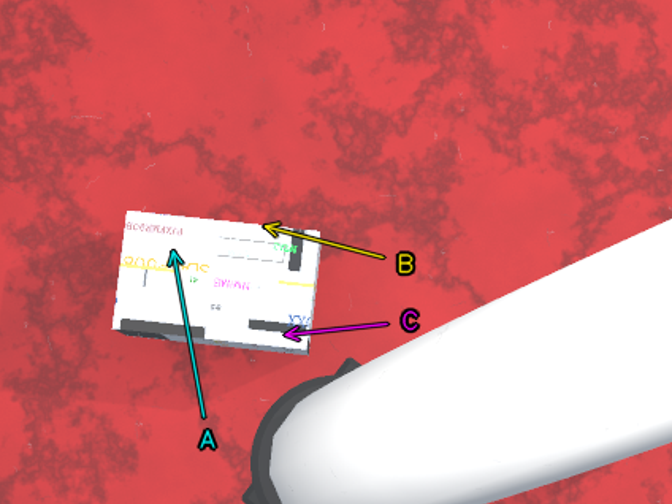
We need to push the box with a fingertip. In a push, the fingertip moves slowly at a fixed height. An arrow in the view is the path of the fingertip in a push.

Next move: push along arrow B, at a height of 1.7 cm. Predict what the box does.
It slides, and turns counterclockwise by about 25° (seen from above).
